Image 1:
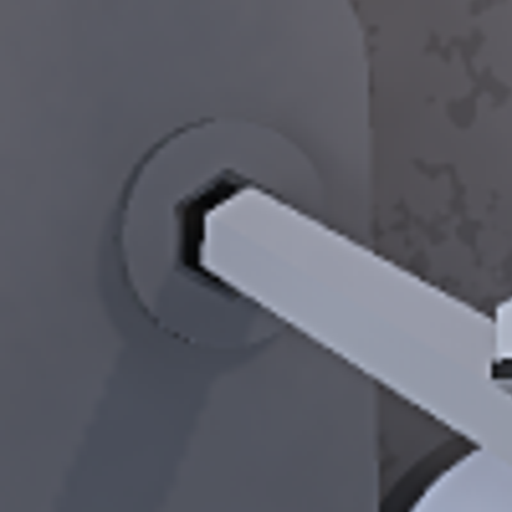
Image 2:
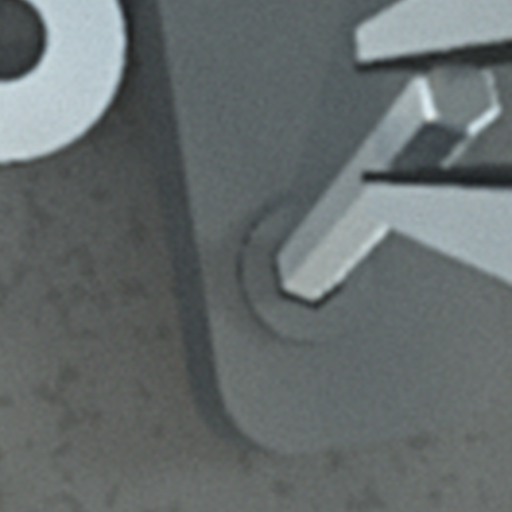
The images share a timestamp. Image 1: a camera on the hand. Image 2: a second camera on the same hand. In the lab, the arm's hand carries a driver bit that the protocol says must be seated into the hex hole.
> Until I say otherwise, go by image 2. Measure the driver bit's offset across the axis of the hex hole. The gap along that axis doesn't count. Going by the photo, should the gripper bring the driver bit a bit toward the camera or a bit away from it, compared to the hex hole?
A bit away from the camera, 0.7 mm.
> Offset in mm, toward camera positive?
0.7 mm
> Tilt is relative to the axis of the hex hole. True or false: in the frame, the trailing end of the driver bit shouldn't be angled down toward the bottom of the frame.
False
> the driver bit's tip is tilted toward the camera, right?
no
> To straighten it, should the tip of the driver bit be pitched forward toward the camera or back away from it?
The tip should be pitched forward toward the camera.
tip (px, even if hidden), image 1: (242, 236)
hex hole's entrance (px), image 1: (229, 234)
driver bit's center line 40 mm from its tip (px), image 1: (489, 384)
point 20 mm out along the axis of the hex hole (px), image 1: (329, 248)
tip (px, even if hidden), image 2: (305, 270)
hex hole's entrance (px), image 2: (308, 271)
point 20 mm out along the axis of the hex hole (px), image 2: (363, 256)
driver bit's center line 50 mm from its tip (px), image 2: (424, 132)
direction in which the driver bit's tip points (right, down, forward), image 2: [-0.17, 0.40, 0.90]
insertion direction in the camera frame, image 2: [-0.26, 0.20, 0.94]
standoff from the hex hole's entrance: 0.10 cm
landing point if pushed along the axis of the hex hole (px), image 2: (303, 271)
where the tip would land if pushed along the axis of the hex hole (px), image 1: (237, 235)
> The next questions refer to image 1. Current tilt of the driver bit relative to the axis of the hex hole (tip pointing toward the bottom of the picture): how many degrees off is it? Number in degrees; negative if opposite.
-12
